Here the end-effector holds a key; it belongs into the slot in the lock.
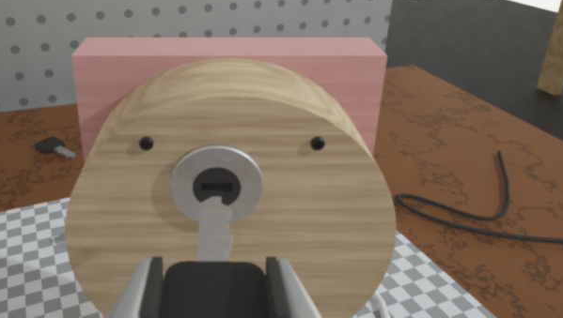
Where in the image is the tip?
x=216, y=200
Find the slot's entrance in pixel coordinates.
x=216, y=188
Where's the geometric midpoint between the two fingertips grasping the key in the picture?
x=214, y=279
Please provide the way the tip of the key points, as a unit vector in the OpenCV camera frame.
[0.02, -0.39, 0.92]
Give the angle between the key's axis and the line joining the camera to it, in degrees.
35°
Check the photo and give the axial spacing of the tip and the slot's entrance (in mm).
10.0 mm
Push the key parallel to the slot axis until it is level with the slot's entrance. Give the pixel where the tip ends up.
x=216, y=181
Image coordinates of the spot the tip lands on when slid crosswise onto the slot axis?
x=216, y=207
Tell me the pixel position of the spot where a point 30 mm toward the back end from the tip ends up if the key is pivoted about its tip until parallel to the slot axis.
x=217, y=279
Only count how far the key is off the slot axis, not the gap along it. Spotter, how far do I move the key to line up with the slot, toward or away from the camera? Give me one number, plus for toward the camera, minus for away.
-2.5 mm
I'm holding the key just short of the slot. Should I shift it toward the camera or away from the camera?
I should shift it away from the camera.
